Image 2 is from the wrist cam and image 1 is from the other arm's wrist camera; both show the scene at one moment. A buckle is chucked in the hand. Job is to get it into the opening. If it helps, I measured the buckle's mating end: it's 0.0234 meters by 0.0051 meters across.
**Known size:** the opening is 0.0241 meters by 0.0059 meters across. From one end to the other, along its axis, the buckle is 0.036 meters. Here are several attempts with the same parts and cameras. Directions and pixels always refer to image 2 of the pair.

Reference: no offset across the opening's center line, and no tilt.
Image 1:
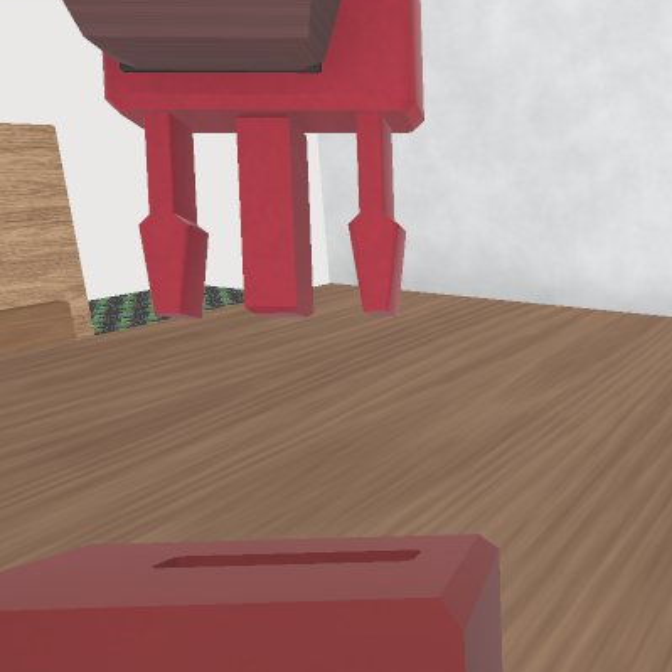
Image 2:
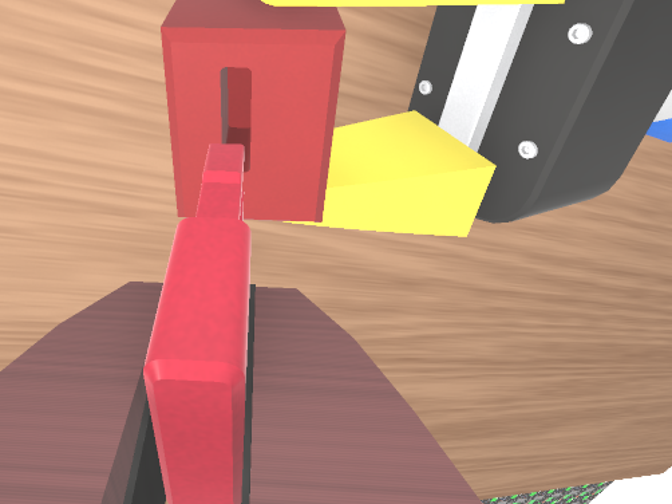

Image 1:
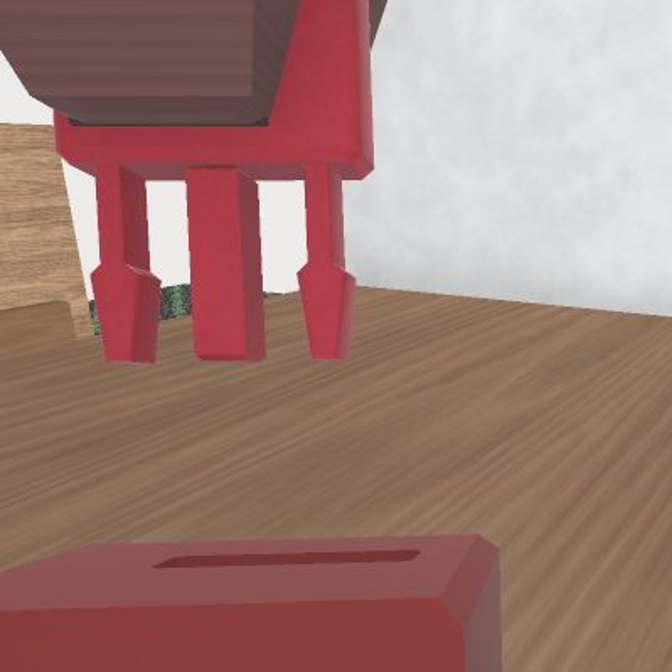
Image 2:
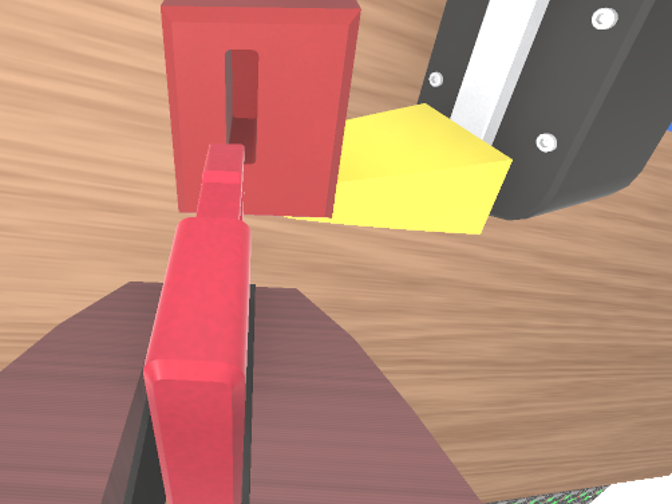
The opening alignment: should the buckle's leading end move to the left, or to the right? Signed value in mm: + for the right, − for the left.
0.8
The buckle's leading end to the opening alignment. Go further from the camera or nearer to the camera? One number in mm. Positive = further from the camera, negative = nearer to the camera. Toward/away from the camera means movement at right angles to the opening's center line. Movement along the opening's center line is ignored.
-5.3
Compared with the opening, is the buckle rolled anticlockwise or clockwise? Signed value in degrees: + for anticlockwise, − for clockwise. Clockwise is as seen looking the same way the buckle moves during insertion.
0
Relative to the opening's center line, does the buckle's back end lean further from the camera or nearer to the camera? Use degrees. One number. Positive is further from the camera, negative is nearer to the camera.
0

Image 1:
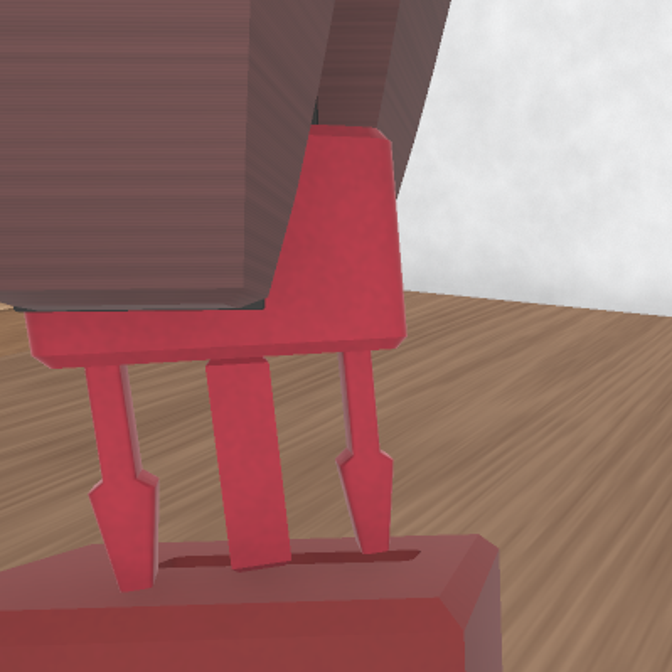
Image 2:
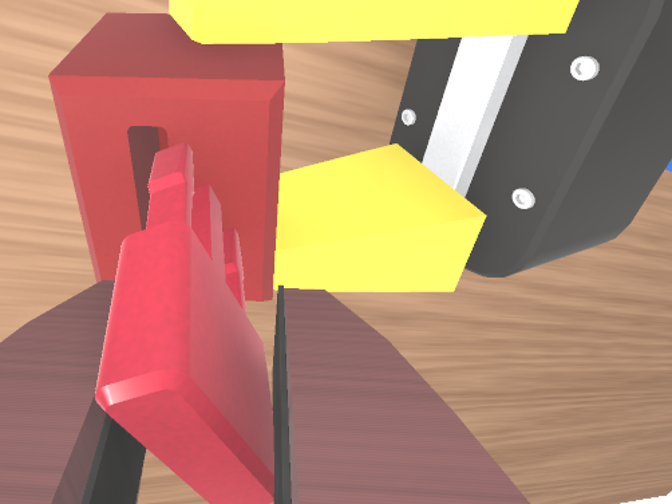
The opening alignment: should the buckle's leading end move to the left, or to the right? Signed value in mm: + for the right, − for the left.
-7.1
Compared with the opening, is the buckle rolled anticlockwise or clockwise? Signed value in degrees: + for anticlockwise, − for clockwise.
21
